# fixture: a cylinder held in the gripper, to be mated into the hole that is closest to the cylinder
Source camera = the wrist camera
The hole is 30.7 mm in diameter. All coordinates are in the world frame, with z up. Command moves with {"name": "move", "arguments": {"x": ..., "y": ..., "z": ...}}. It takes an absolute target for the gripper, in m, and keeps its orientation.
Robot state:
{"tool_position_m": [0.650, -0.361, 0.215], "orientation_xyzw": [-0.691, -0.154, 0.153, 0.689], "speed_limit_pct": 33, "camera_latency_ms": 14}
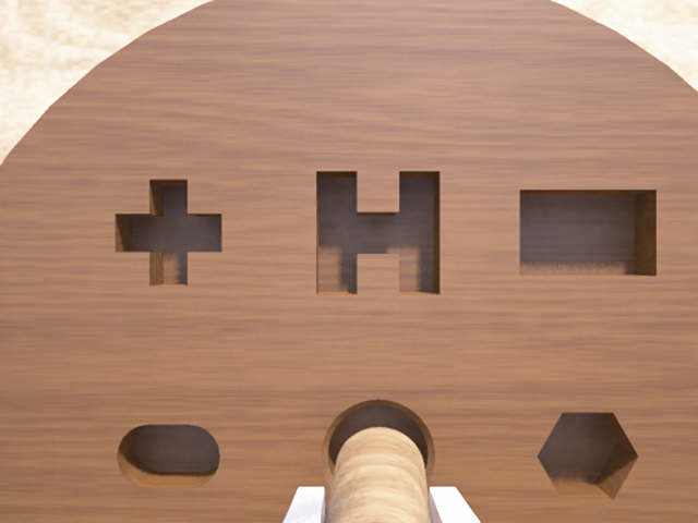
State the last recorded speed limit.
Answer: 33%
